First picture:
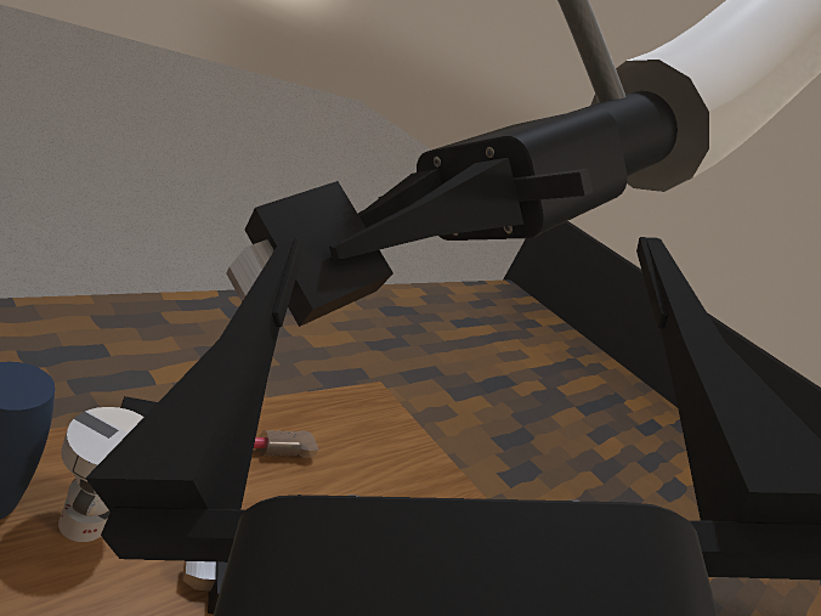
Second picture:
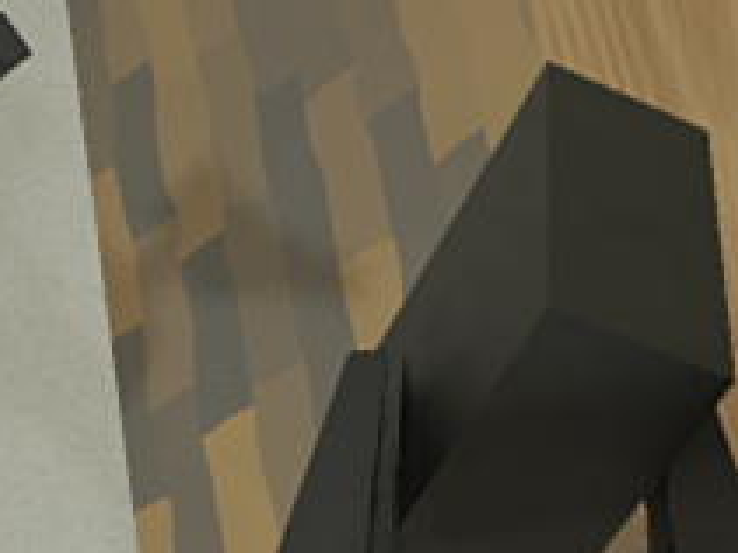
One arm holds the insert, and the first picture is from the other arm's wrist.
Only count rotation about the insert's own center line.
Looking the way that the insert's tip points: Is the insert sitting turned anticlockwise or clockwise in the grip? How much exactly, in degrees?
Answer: 28° clockwise

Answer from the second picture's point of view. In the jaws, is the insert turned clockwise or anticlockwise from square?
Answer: clockwise

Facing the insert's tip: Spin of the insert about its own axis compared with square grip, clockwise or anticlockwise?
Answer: anticlockwise

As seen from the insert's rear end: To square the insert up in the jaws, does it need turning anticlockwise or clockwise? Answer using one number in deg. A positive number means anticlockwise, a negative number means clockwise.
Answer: 28
